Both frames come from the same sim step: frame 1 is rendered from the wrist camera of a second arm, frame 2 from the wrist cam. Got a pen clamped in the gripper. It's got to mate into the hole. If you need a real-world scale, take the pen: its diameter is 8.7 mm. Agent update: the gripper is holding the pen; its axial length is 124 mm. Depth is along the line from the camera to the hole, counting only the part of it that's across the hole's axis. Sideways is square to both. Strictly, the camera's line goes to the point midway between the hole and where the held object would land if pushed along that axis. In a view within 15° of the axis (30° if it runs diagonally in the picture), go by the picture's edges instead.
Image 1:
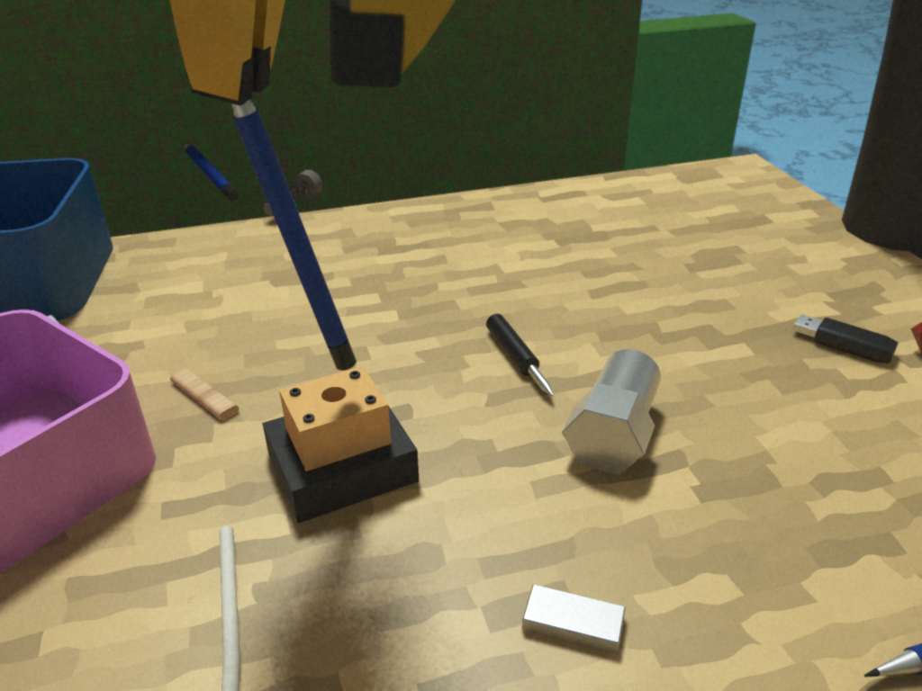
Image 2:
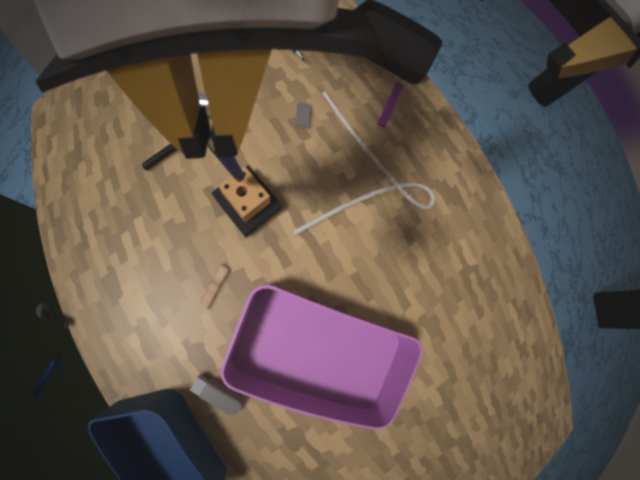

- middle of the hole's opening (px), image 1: (333, 394)
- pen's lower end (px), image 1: (347, 365)
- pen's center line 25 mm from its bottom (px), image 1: (326, 313)
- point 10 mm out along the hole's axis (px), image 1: (331, 375)
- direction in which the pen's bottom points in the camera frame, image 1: [0.25, 0.82, 0.52]
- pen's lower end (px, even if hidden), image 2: (239, 177)
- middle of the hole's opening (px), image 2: (241, 191)
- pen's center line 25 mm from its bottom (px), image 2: (236, 172)
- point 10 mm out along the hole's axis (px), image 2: (240, 187)
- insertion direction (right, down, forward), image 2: [-0.17, 0.16, 0.97]
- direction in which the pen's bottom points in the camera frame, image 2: [-0.19, -0.08, 0.98]
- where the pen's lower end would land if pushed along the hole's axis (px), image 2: (241, 183)
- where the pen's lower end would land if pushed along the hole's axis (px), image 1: (350, 396)

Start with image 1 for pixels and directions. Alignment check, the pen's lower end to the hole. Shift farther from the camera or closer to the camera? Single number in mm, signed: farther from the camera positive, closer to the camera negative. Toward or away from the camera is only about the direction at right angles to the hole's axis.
2.7

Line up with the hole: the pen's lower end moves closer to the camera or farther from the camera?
farther

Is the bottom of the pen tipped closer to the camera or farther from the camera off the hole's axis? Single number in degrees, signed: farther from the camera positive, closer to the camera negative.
-5

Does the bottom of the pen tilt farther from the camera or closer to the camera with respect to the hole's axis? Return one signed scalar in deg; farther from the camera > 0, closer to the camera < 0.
-5

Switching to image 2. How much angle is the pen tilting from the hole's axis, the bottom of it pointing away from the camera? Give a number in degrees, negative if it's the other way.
13

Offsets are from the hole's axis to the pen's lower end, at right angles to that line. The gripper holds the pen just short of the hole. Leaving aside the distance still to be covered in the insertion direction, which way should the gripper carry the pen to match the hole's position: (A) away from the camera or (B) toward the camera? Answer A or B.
B
